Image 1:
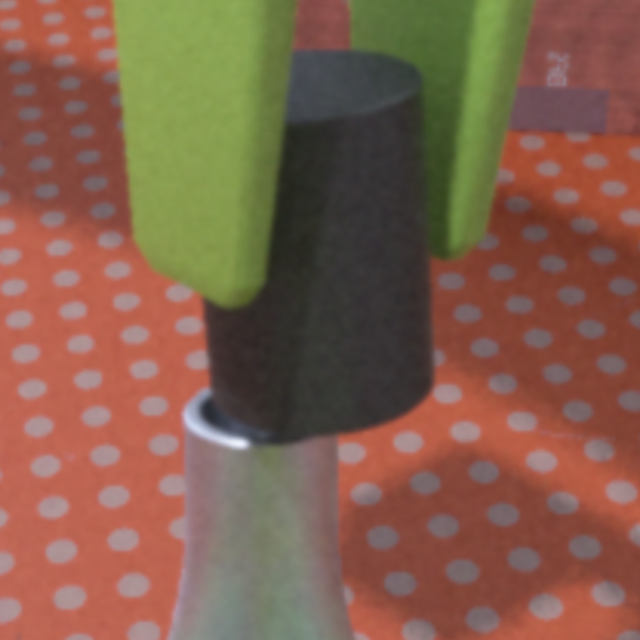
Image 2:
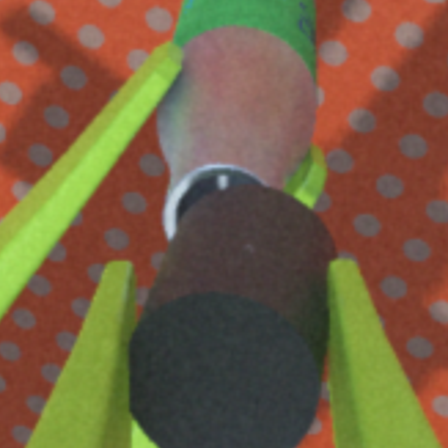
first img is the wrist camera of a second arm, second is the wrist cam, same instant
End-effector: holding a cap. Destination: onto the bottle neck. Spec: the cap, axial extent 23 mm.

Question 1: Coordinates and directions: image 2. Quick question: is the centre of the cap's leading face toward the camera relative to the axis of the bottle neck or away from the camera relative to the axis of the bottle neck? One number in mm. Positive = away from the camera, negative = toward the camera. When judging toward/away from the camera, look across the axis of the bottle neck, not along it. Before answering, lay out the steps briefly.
Image 2: leading end at (253, 263), bottle neck at (222, 220)
Image 1: leading end at (322, 385), bottle neck at (261, 409)
Let g be the gap along the axis, d the offset away from image 2's camera, and s the offset to the right in image 2
s ≈ 3.4 mm
In image 2 it looks 3.5 mm out along the axis: 0.41 g + 0.91 d - 0.02 s = 3.5
In image 1 it looks 1.8 mm out along the axis: 0.91 g - 0.36 d + 0.21 s = 1.8
Solving: g = 2.3 mm, d = 2.9 mm
Answer: 2.9
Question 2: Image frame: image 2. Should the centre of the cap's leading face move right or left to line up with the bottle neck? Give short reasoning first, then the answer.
Leading end at (253, 263), bottle neck at (222, 220)
Gap along the axis ≈ 2.3 mm
Pushed straight on, it lands at (254, 252)
Its miss has a component of 35.2 px right
Scale that way ≈ 10.49 px/mm
Offset = 35.2 / 10.49 = 3.4 mm
Answer: Left
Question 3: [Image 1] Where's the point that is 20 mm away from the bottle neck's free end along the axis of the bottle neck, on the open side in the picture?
(261, 145)
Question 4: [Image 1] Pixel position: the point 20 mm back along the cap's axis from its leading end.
(305, 120)
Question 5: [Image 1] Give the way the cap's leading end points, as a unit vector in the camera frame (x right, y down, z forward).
[0.07, 0.93, 0.35]
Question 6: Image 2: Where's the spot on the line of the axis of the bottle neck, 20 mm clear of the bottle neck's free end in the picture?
(209, 319)
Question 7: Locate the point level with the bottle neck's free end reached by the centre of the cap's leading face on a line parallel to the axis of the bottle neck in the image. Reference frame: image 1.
(322, 414)
